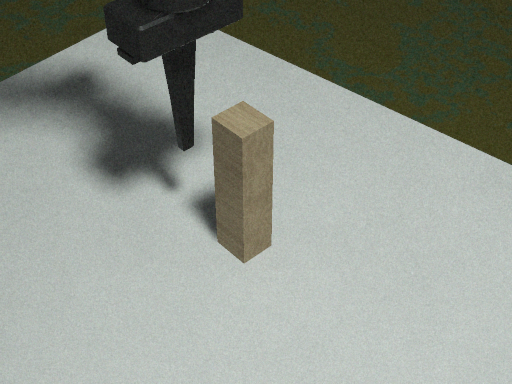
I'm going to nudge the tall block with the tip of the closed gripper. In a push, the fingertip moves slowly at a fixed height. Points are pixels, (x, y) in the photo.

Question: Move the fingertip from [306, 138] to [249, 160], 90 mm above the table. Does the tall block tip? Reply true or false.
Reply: true
